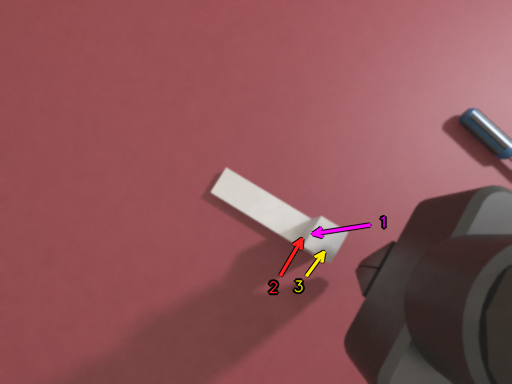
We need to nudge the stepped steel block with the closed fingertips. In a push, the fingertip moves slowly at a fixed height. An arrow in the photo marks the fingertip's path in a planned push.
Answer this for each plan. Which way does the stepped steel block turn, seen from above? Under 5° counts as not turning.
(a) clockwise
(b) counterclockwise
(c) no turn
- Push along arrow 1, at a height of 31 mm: a
